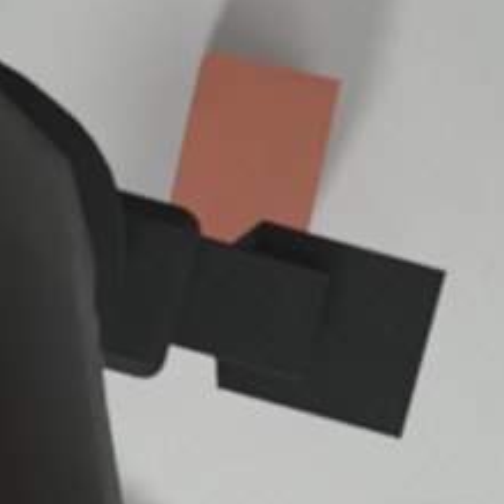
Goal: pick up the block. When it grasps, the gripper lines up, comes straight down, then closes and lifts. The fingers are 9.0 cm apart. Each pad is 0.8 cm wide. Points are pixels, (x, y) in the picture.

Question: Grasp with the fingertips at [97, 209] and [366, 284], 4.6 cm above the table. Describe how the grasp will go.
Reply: It's held firmly, and lifts cleanly.
